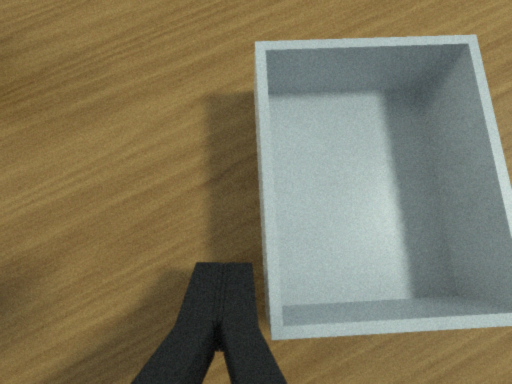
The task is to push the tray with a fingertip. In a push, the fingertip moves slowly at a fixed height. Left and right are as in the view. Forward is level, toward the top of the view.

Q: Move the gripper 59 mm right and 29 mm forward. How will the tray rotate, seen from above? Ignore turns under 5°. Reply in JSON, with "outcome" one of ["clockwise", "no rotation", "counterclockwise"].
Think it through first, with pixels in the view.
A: The push goes from (224, 278) to (368, 204).
In the view, it goes mostly right.
The center of mass is at (361, 183). Projected to the push's height, it's at (368, 179).
The push's line passes below the center of mass.
Pushing right, below the center of mass, turns it counterclockwise.
Answer: {"outcome": "counterclockwise"}
